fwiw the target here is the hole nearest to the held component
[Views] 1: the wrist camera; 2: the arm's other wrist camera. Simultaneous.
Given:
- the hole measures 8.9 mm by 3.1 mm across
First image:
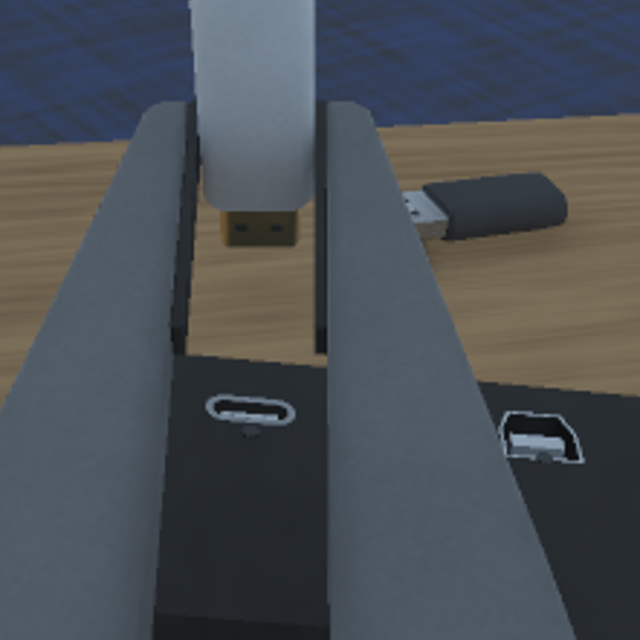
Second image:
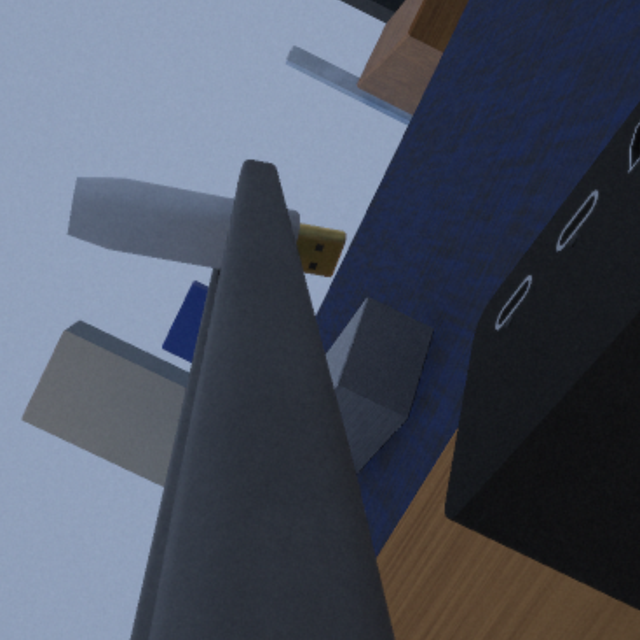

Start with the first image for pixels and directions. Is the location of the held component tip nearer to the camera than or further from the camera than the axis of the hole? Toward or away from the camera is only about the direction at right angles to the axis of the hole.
nearer
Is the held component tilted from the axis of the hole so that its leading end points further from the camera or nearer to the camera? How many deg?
further, 16°
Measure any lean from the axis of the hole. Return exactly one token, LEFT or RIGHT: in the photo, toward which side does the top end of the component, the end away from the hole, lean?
LEFT
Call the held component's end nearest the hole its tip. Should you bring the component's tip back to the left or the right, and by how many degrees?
The left, 7°
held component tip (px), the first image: [260, 241]
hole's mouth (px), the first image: [250, 410]
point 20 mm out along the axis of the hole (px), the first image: [270, 266]
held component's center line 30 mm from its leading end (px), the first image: [252, 17]
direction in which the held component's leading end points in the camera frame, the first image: [0.00, 0.73, 0.69]
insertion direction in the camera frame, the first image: [-0.13, 0.87, 0.47]
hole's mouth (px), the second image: [513, 303]
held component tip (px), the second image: [338, 254]
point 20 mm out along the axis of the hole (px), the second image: [391, 242]
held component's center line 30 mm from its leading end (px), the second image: [128, 216]
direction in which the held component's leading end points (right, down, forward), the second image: [0.97, 0.18, 0.17]
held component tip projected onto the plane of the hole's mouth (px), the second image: [503, 335]
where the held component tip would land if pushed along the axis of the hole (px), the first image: [233, 438]
